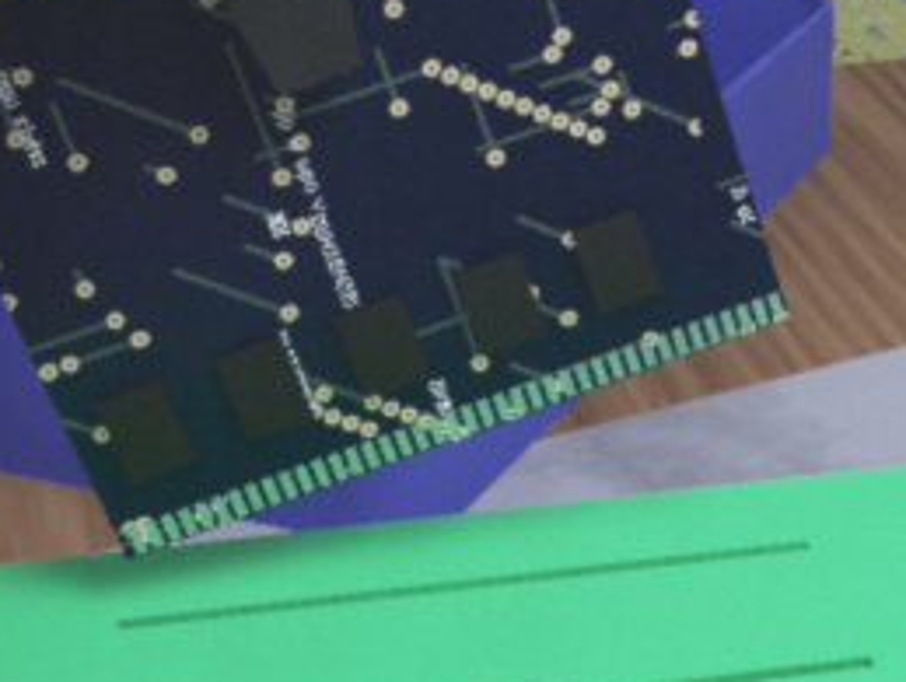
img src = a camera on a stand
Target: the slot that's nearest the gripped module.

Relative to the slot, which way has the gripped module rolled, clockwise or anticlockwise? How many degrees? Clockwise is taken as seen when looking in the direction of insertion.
clockwise, 1 deg

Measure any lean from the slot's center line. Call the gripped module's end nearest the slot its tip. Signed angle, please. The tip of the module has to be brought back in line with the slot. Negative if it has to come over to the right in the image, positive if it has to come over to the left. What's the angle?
17°

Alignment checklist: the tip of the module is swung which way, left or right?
right

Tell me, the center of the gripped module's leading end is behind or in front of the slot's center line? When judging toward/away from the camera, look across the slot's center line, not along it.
behind

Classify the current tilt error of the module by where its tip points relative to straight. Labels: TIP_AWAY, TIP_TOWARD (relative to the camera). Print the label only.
TIP_AWAY

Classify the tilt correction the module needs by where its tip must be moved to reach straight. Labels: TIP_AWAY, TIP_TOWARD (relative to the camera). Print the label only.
TIP_TOWARD
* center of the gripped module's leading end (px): (462, 434)
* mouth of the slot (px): (474, 583)
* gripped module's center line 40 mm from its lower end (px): (349, 144)
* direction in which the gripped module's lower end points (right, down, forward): [0.24, 0.84, 0.48]
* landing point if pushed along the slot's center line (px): (466, 573)
